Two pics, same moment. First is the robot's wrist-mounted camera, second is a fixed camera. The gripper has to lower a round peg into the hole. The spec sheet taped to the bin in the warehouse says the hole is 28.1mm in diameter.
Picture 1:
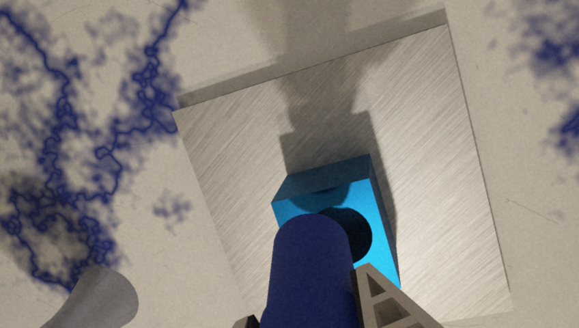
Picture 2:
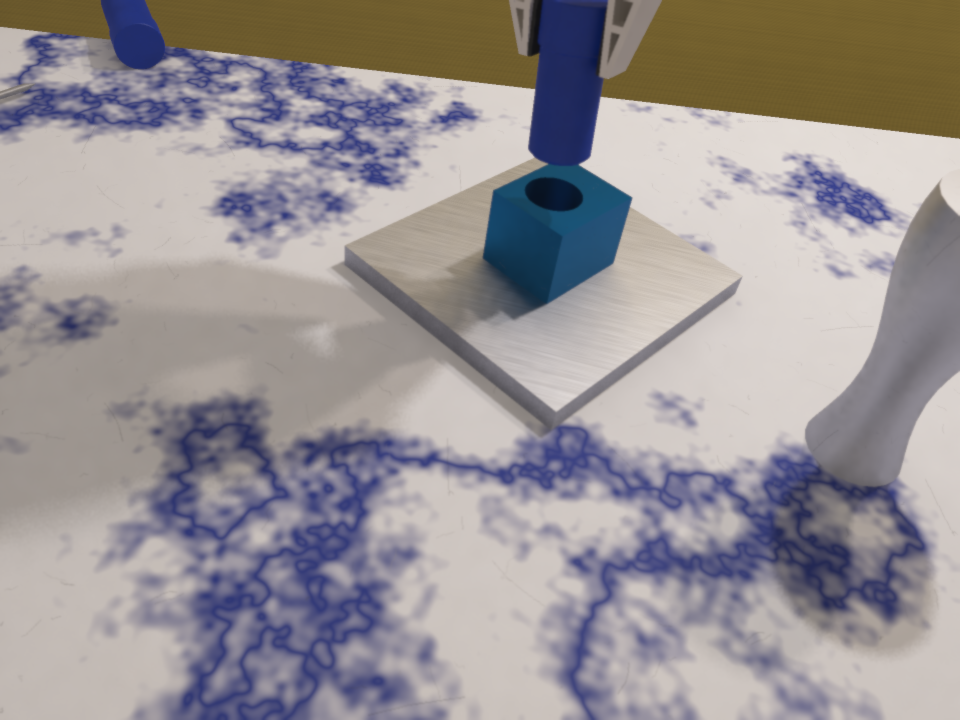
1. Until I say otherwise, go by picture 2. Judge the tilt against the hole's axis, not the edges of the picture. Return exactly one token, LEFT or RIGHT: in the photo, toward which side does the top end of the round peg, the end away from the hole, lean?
LEFT
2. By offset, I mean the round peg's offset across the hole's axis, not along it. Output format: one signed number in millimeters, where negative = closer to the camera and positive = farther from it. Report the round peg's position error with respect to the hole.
-12.4
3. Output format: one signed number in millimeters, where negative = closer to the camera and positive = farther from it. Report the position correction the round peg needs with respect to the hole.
12.4
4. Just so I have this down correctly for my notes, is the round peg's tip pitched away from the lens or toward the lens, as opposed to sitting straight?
Toward
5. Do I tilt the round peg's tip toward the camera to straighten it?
No.
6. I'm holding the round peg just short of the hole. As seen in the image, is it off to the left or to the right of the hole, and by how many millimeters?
To the left, 1.6 mm
